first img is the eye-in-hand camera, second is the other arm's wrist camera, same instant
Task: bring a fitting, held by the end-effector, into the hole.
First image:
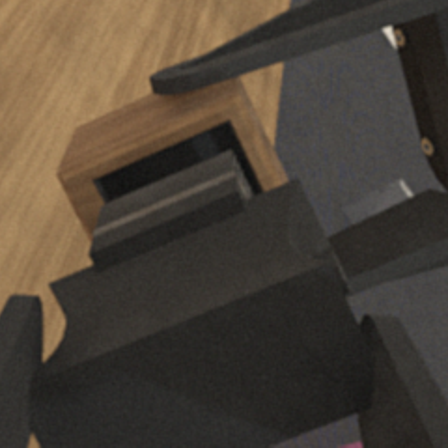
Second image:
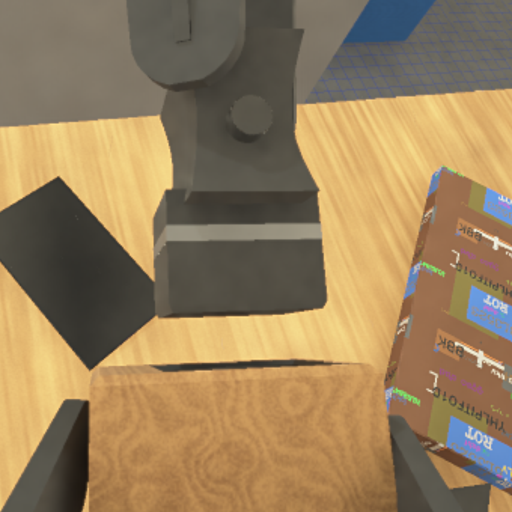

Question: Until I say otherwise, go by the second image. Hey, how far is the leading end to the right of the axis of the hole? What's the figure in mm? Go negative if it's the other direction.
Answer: -0.5
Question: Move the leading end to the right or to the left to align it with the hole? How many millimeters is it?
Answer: right, 0.5 mm
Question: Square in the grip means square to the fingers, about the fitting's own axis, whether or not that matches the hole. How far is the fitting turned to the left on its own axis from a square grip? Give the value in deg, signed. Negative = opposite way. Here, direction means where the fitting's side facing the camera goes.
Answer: -27
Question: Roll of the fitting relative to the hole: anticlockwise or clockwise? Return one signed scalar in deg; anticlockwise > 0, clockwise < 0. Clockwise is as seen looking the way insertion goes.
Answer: 0
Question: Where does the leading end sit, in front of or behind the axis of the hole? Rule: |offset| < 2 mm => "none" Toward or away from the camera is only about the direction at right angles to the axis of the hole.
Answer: none
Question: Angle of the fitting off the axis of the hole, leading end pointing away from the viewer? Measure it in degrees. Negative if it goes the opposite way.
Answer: 0
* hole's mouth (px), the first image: [192, 215]
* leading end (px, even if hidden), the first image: [195, 237]
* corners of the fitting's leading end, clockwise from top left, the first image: [106, 205], [229, 151], [285, 269], [164, 319]
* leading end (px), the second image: [233, 314]
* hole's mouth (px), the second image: [238, 364]
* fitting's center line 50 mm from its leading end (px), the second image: [221, 88]
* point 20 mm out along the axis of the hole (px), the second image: [233, 265]
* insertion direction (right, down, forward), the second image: [0.04, 0.96, -0.27]
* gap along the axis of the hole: 10.1 mm
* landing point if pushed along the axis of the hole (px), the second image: [236, 365]
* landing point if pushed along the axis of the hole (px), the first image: [195, 217]
